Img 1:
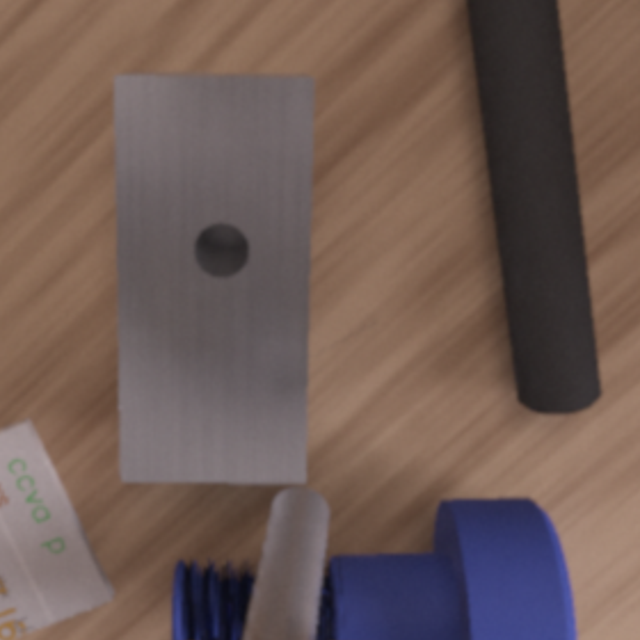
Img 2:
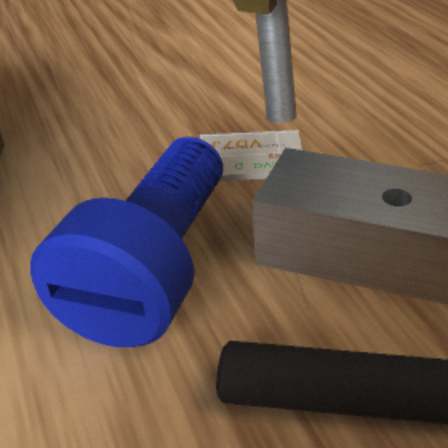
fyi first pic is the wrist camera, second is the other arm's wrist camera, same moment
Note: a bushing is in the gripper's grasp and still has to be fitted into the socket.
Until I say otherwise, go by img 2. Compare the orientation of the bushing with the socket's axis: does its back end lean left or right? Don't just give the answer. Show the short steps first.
Tip at (281, 117)
20 mm back along its center line: (272, 20)
If it were straight, that would be at (280, 25)
The difference has a component of 10.0 px left
At about 5.15 px/mm, that's 10.0 / 5.15 = 1.9 mm
Its back end leans asin(1.9 / 20) = 5° that way, so its tip points right
So: Left

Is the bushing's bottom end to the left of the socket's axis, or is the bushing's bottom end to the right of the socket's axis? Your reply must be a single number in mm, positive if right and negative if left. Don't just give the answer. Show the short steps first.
Tip at (281, 117), socket at (396, 197)
Gap along the axis ≈ 22.1 mm
Pushed straight in, it lands at (282, 202)
Its miss has a component of 113.8 px left
Scale that way ≈ 4.3 px/mm
Offset = 113.8 / 4.3 = 26.5 mm
So: -26.5

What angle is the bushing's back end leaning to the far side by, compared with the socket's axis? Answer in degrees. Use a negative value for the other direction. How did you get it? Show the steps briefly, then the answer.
Tip at (281, 117)
20 mm back along its center line: (272, 20)
If it were straight, that would be at (280, 25)
The difference has a component of 6.0 px to the far side
At about 1.98 px/mm, that's 6.0 / 1.98 = 3.0 mm
Its back end leans asin(3.0 / 20) = 9° that way, so its tip points to the near side
So: 9

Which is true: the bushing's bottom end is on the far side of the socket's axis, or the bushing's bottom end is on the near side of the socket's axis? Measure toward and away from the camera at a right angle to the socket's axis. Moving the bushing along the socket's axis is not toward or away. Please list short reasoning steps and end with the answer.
Tip at (281, 117), socket at (396, 197)
Gap along the axis ≈ 22.1 mm
Pushed straight in, it lands at (282, 202)
Its miss has a component of 10.9 px to the near side
Scale that way ≈ 2.52 px/mm
Offset = 10.9 / 2.52 = 4.3 mm
So: Near side
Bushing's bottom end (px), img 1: (300, 511)
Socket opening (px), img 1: (221, 250)
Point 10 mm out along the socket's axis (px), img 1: (218, 267)
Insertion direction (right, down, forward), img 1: [0.00, -0.19, 0.98]
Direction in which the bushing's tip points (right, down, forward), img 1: [0.13, -0.31, 0.94]
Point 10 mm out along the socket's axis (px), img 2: (401, 161)
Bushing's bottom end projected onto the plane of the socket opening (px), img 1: (294, 435)
